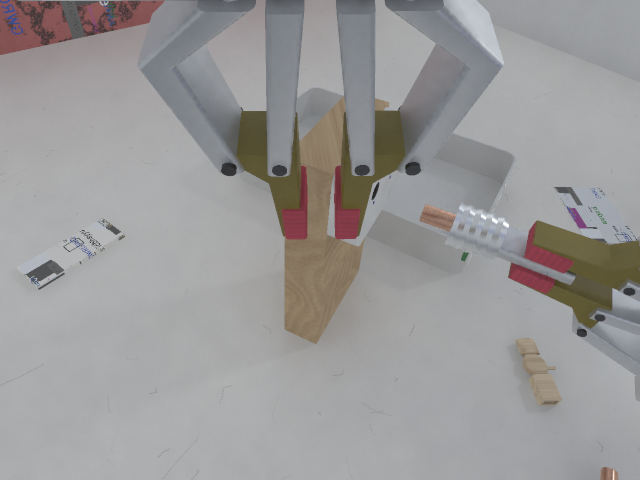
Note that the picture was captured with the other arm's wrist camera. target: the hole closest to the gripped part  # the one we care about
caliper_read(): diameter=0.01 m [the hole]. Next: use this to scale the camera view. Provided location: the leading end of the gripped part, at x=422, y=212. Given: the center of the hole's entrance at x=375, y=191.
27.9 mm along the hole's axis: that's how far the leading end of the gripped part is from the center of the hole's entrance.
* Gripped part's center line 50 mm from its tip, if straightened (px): x=519, y=246
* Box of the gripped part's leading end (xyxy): [419, 204, 425, 220]
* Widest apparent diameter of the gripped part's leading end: 18 px
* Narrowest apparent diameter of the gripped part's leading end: 1 px
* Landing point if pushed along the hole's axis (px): x=373, y=194
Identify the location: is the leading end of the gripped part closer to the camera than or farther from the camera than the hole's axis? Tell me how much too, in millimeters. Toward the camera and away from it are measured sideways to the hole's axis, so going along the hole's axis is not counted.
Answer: Can't tell exactly from this view: somewhere between 12 mm closer and 0 mm. A closer look or another angle would help.
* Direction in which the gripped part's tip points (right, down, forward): [-0.91, -0.36, 0.23]
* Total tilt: 3°
